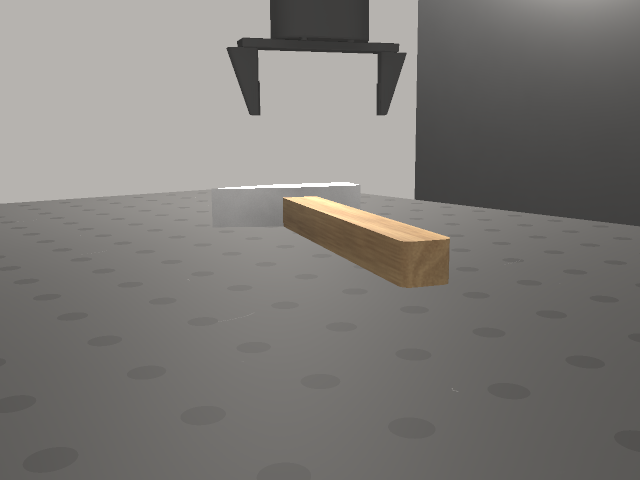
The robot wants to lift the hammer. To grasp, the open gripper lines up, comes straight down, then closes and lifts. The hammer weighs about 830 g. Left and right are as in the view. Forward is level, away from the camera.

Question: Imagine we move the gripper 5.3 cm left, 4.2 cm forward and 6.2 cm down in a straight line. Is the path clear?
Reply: No
